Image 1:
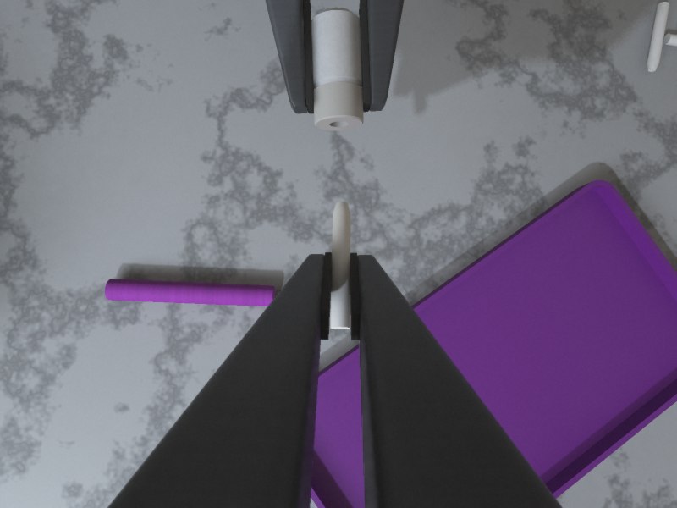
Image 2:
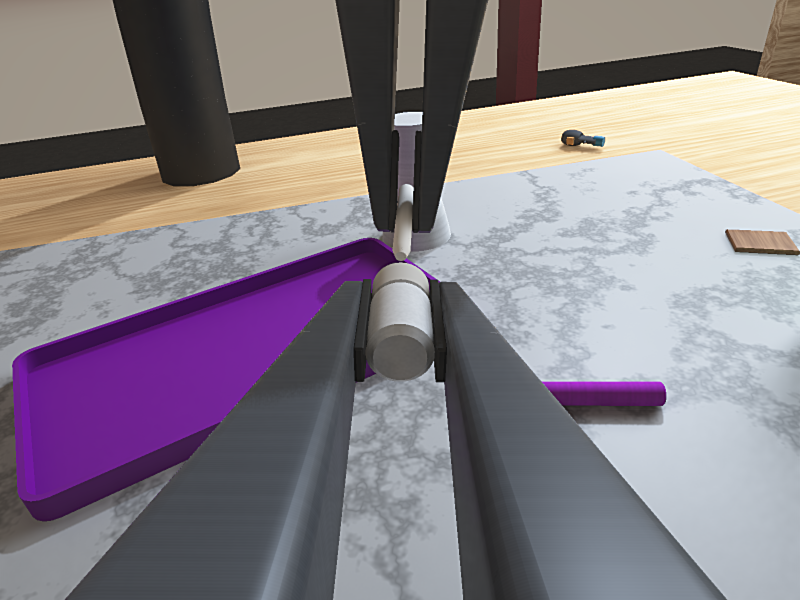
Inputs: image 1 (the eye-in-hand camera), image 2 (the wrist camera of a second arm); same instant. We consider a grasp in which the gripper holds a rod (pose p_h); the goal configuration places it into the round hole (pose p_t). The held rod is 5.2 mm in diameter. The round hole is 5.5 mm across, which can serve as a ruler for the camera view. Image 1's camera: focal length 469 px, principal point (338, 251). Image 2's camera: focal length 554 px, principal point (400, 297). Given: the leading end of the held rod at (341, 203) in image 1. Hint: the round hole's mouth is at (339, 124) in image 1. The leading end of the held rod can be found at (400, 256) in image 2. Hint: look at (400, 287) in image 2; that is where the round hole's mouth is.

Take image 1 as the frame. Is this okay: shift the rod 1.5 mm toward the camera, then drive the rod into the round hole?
Not yet. Swing the rod's back end 3 deg right and 14 deg away from the camera, pivoting on its tip. Then make that move, and guide it straight in.
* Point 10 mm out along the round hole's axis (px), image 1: (340, 159)
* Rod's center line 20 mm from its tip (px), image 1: (340, 271)
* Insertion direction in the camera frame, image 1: [-0.03, -1.00, 0.02]
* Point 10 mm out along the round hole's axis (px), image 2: (400, 270)
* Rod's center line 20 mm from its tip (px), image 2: (404, 217)
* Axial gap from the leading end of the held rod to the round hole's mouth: 22.5 mm
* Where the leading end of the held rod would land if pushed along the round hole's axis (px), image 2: (400, 293)
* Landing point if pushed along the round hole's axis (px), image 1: (339, 125)
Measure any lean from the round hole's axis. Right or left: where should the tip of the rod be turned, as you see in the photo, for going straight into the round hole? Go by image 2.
right
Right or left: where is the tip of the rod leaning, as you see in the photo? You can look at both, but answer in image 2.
left
